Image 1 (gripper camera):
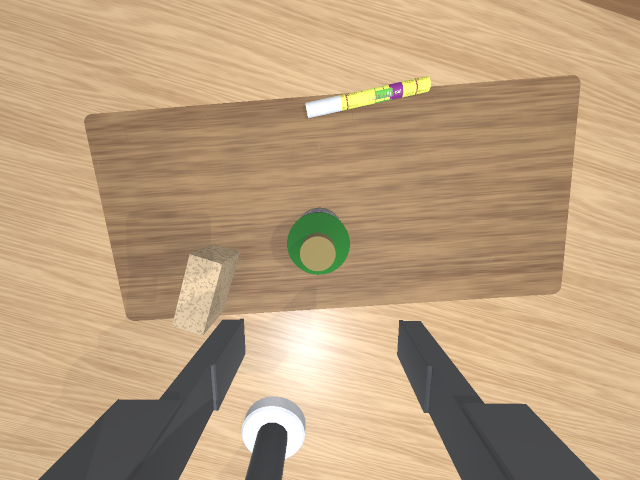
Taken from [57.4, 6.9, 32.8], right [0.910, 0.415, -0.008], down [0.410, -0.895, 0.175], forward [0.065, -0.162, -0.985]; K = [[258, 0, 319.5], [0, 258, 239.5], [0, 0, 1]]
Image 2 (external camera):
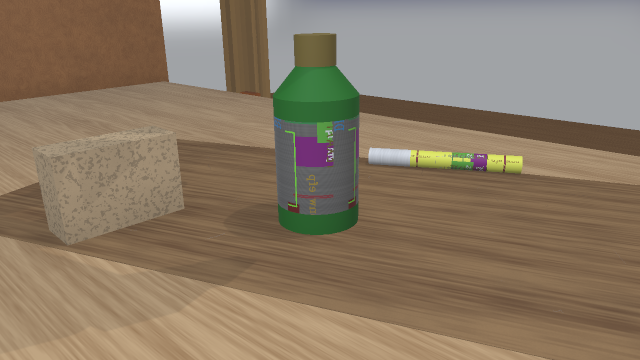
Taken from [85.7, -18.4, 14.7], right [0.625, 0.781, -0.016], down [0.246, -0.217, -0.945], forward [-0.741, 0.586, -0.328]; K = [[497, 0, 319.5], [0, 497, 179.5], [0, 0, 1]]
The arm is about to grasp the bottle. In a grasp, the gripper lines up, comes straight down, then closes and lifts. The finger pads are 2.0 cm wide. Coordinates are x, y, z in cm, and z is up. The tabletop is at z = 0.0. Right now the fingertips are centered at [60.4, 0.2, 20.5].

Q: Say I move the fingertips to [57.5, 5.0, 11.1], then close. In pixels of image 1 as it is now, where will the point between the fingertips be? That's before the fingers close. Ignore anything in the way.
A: [314, 214]

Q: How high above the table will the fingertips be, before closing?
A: 11.1 cm

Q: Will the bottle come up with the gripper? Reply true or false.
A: false

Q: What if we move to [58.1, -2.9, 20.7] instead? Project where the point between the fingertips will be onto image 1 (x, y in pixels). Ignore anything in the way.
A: [257, 371]

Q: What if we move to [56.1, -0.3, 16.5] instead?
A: [259, 286]

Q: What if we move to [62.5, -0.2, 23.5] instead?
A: [364, 403]

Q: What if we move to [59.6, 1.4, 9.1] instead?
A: [319, 257]

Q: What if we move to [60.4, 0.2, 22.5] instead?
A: [321, 361]

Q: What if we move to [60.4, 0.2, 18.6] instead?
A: [321, 319]

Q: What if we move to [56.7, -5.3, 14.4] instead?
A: [249, 335]

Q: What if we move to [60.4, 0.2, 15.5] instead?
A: [321, 298]
